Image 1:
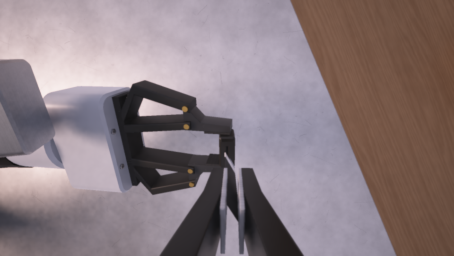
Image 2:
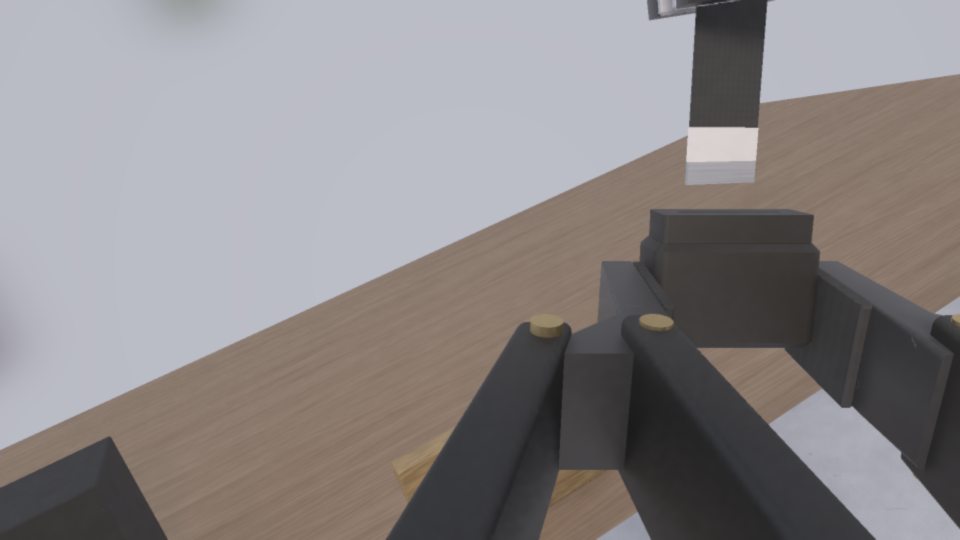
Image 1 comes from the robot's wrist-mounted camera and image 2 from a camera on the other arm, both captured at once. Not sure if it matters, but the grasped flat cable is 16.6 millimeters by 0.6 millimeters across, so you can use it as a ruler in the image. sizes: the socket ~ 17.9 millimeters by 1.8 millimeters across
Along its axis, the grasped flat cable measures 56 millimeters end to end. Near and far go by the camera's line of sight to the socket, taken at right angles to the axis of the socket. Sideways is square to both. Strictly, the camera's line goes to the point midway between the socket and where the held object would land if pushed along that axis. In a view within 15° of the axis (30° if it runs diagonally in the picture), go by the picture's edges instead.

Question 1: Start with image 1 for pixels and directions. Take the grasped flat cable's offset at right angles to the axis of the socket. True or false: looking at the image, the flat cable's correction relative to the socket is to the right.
False
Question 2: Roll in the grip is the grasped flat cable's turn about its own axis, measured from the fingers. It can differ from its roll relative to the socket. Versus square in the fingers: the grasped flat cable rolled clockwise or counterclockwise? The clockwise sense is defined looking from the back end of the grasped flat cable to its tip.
Counterclockwise
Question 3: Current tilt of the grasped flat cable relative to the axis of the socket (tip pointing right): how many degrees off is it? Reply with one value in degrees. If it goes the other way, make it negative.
0
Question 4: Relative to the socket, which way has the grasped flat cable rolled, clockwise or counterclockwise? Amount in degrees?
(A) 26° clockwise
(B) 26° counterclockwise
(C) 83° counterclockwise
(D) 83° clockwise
B
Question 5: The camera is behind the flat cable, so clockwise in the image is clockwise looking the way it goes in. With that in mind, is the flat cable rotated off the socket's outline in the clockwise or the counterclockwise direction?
It's rotated off in the counterclockwise direction.
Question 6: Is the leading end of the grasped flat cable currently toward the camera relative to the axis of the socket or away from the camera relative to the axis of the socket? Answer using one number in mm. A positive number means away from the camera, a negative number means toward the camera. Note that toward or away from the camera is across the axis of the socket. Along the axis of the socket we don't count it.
-1.2
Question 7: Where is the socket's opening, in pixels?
(227, 156)
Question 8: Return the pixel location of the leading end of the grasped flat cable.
(229, 158)
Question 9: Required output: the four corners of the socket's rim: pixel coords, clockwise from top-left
(226, 146), (228, 146), (228, 165), (226, 165)
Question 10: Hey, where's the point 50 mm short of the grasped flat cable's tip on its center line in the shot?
(233, 206)
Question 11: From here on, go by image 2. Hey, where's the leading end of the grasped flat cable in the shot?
(720, 183)
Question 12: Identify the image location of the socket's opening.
(729, 212)
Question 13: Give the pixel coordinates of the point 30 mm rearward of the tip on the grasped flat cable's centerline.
(732, 10)
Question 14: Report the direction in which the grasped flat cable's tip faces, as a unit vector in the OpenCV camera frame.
[0.00, 0.98, 0.19]
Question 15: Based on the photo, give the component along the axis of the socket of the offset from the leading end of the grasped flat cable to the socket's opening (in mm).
5.0 mm
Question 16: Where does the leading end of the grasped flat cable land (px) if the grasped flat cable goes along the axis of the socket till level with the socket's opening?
(718, 211)
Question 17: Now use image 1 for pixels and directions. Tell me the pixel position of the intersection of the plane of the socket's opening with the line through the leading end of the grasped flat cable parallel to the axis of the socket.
(229, 155)
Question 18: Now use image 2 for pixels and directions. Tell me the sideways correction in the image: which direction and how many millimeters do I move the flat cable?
Right, 1.8 mm
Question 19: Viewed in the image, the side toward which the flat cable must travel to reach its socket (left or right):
Right
